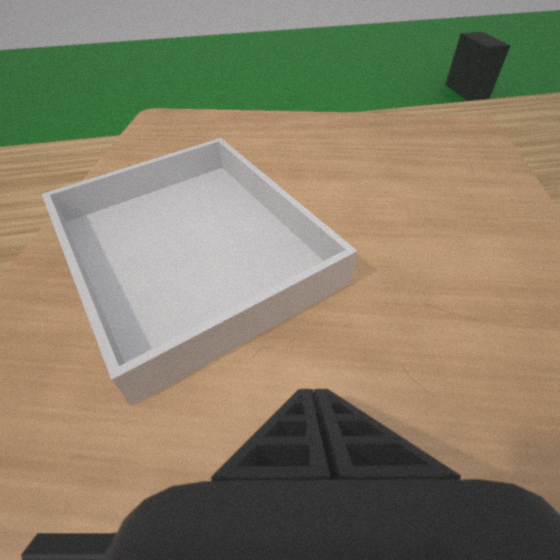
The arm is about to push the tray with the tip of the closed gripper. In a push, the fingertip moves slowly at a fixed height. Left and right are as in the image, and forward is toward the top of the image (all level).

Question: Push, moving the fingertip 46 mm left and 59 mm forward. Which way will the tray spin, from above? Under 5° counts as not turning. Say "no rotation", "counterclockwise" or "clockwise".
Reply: no rotation

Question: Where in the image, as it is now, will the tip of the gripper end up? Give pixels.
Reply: (212, 289)

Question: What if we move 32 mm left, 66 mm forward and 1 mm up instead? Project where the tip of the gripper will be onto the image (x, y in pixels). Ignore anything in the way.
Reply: (241, 276)
